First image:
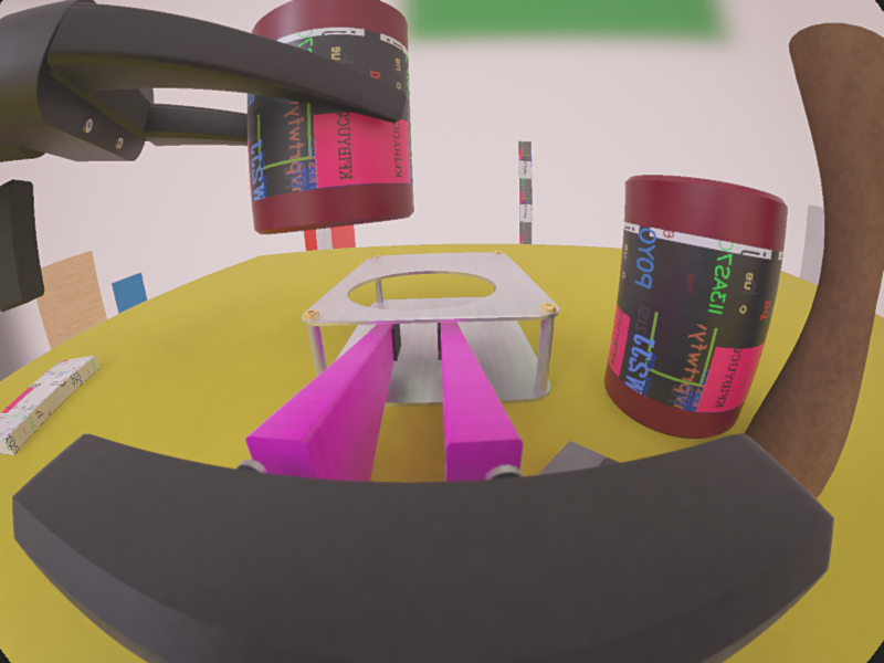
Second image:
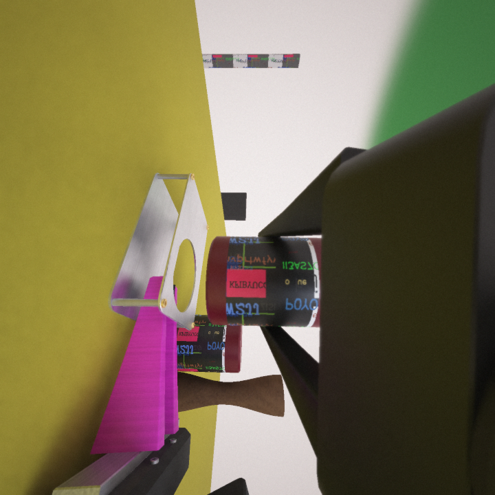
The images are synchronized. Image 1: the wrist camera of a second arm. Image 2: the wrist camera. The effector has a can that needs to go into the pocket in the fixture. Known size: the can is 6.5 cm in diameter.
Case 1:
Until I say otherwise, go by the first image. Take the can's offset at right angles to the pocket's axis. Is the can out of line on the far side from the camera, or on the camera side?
On the camera side, 9.5 mm.
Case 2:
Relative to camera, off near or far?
Near
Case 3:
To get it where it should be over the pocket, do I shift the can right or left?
right
